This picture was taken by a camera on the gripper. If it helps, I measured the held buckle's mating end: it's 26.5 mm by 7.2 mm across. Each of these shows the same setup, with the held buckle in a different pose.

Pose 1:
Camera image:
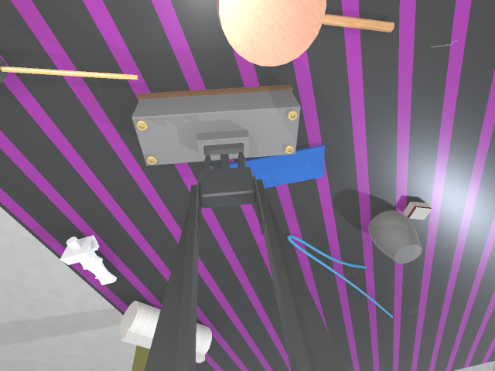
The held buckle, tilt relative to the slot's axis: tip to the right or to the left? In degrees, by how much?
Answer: 0°
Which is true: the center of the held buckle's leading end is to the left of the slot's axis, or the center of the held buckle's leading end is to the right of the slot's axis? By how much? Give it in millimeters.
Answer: 0.0 mm
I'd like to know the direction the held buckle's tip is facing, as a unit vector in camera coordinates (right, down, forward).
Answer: [-0.11, -0.64, 0.76]

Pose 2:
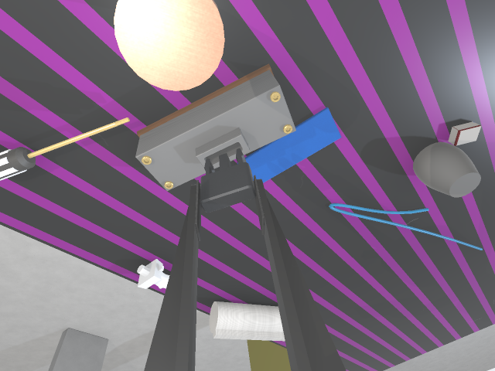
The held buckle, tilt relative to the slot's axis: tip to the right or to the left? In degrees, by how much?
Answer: right, 3°
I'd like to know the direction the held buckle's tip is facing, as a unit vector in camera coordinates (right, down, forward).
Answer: [-0.11, -0.64, 0.76]

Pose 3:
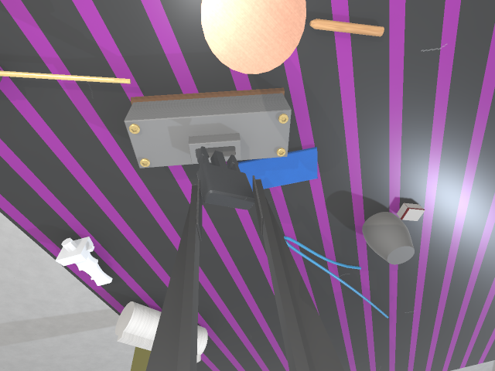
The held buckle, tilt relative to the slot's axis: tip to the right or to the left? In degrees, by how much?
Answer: left, 10°
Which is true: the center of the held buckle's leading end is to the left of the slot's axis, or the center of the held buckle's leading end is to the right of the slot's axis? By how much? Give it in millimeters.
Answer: right, 0.3 mm
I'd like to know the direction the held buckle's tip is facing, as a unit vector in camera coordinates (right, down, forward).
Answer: [-0.27, -0.70, 0.67]

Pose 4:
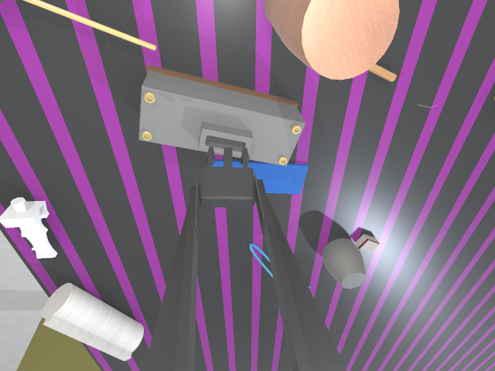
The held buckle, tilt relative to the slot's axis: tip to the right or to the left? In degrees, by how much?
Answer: right, 4°
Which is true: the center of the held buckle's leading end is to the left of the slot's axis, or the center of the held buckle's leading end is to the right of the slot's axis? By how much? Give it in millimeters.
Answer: right, 1.0 mm
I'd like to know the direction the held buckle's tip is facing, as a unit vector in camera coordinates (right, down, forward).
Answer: [-0.04, -0.78, 0.63]

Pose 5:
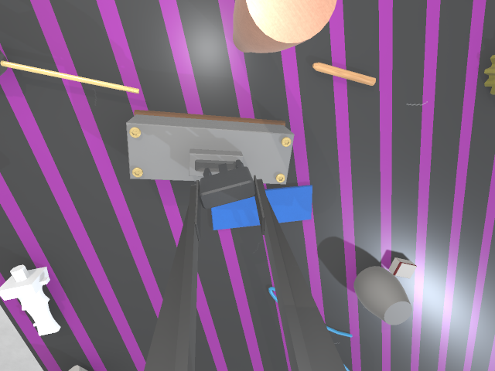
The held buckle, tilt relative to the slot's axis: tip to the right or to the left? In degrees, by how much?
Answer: 0°
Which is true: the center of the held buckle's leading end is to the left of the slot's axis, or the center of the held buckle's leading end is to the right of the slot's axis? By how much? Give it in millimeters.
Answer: right, 4.6 mm
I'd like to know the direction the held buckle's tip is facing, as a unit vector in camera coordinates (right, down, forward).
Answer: [-0.14, -0.41, 0.90]

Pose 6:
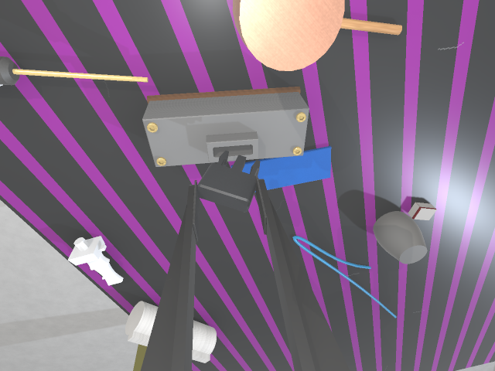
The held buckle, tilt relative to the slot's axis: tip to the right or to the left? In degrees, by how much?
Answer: right, 20°
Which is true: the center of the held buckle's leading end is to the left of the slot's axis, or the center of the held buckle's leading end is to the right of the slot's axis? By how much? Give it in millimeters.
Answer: right, 4.8 mm
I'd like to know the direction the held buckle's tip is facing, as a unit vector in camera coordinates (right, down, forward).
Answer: [0.25, -0.59, 0.77]

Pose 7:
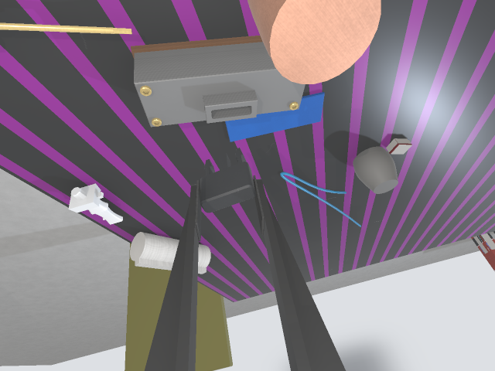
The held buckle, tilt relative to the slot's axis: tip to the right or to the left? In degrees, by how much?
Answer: right, 3°
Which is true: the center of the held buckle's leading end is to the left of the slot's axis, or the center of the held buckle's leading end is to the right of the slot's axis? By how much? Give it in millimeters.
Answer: left, 10.9 mm
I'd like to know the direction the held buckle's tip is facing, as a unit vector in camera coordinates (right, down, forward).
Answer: [-0.11, -0.64, 0.76]

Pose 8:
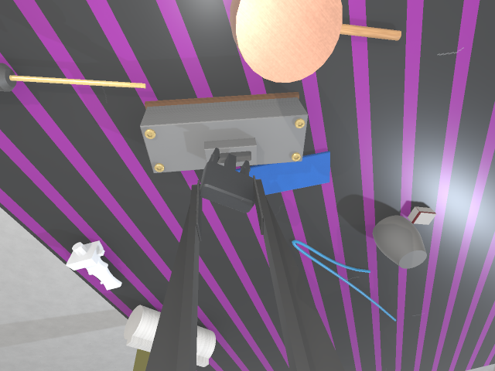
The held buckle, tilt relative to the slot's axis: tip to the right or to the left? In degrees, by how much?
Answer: right, 6°
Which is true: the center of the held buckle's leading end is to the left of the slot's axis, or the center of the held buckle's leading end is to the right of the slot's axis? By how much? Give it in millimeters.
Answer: left, 0.7 mm
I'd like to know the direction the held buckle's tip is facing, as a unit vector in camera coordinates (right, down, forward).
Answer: [0.00, -0.63, 0.78]
